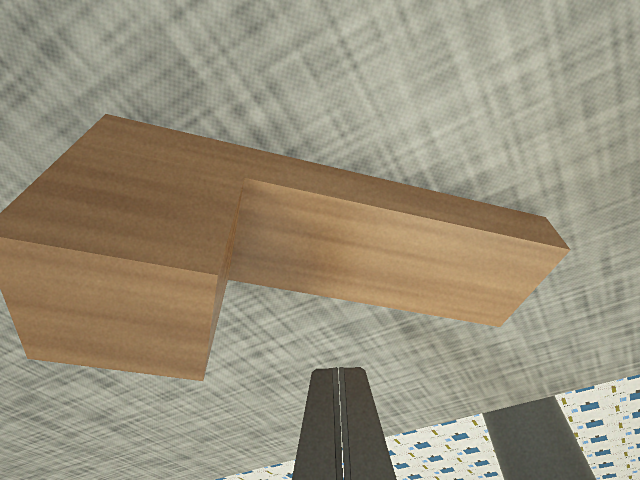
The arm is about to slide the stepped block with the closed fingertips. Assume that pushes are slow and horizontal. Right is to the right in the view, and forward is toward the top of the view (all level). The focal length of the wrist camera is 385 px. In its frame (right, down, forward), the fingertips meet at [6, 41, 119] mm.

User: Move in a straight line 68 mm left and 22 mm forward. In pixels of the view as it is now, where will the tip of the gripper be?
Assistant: [89, 330]

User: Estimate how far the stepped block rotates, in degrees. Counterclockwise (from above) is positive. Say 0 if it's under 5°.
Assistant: 0

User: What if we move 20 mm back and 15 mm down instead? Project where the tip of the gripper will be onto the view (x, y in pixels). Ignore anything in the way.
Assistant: [335, 364]

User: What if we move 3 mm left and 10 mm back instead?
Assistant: [328, 389]

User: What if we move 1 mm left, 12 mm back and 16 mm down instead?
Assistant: [331, 350]
